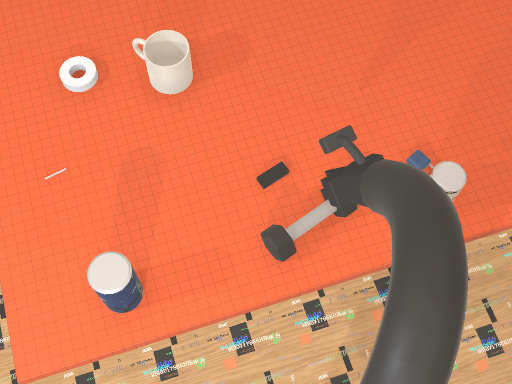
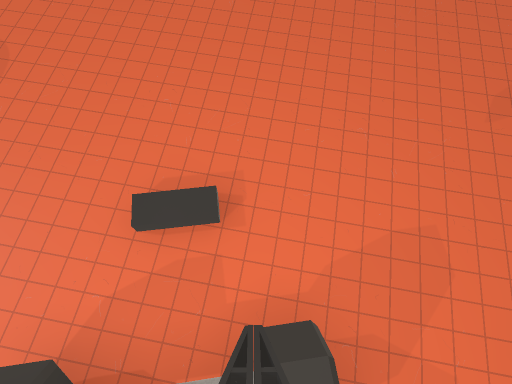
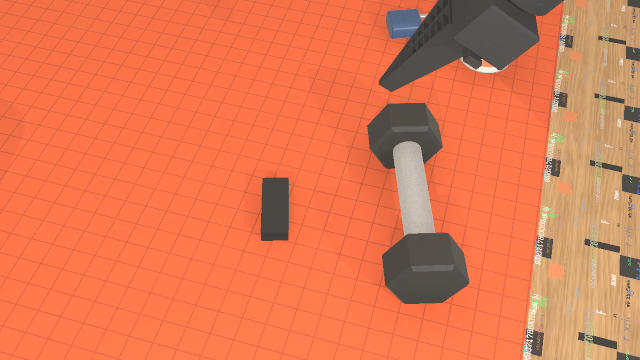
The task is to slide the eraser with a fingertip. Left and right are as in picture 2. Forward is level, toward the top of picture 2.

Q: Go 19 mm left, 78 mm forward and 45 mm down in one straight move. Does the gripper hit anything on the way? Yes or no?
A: No
